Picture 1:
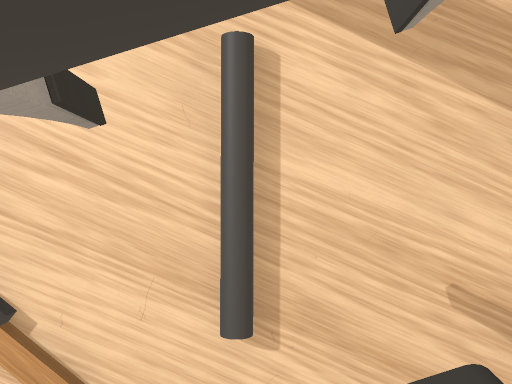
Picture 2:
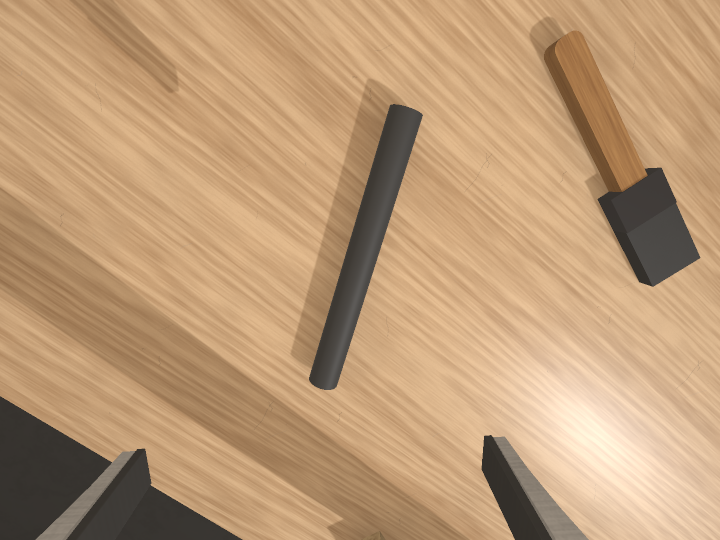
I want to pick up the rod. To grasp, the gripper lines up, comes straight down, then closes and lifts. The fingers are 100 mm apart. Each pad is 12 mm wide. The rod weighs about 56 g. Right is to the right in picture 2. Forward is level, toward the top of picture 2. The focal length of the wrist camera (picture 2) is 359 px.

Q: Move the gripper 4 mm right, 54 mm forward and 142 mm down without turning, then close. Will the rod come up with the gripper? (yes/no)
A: yes

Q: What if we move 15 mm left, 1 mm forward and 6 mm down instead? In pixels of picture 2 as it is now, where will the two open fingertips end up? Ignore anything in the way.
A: [109, 450] and [428, 437]

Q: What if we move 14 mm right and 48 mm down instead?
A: [243, 378] and [473, 370]

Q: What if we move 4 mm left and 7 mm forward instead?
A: [130, 446] and [469, 433]

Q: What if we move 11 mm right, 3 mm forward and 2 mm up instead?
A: [183, 459] and [521, 445]
